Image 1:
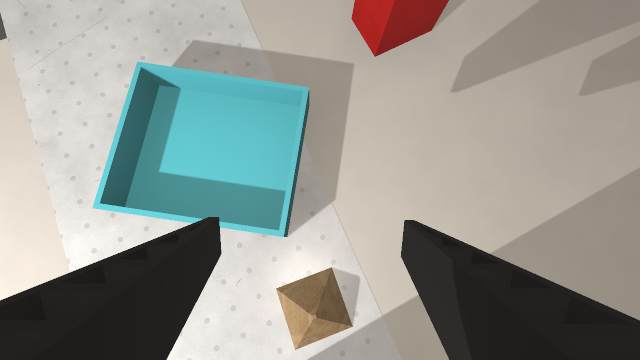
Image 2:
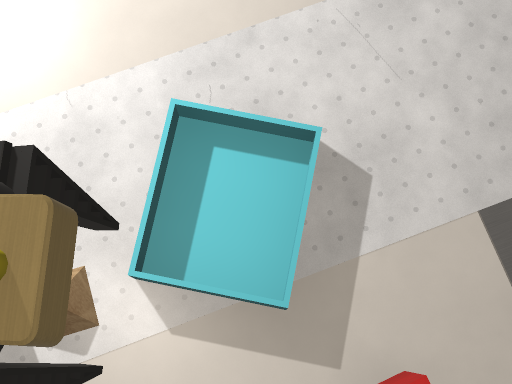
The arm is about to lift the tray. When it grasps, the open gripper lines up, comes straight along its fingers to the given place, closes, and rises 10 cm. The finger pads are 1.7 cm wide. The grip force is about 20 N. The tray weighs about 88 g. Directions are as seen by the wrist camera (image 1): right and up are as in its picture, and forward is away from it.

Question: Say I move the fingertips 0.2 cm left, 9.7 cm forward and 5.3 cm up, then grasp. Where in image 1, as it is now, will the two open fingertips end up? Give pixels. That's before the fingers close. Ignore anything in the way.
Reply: (262, 140) and (363, 143)

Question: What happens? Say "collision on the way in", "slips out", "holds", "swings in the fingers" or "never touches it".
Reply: holds

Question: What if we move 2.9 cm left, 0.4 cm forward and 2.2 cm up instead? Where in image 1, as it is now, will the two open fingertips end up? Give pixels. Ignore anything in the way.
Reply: (156, 182) and (334, 186)

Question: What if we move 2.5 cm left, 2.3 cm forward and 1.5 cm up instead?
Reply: (185, 197) and (339, 199)
